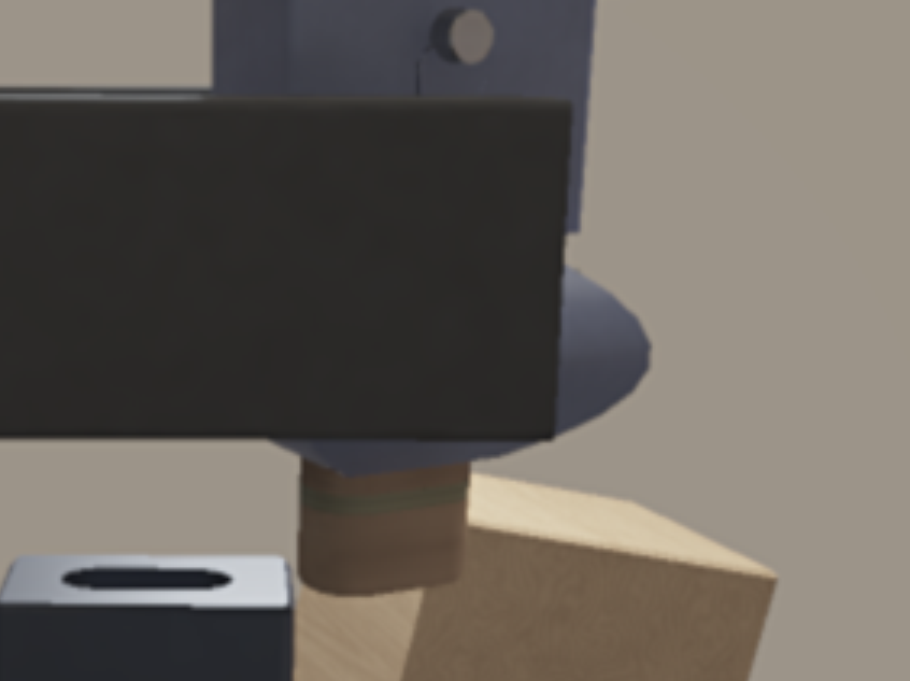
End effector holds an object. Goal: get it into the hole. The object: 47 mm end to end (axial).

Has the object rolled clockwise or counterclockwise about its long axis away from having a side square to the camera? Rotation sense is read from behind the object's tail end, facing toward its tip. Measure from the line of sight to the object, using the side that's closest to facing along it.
counterclockwise
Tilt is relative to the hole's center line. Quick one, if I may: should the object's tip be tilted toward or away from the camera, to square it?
Toward
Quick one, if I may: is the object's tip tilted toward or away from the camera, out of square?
Away
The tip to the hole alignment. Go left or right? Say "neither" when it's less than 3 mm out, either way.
left
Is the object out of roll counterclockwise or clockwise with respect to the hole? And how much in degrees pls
counterclockwise, 29.1°
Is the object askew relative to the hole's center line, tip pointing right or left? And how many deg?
left, 0.3°
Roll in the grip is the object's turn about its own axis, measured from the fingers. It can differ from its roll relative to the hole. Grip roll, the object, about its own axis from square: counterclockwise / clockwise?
counterclockwise
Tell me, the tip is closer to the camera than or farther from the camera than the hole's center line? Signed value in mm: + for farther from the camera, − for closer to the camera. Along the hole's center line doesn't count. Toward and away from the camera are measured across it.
-4
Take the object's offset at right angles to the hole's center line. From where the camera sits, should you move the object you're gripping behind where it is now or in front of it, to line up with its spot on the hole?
Behind
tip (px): [380, 577]
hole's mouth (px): [147, 578]
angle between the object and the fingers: 90.3°
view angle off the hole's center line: 76.7°
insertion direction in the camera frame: [0.00, 0.96, 0.28]
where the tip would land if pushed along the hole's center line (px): [380, 599]
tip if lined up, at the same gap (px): [147, 557]
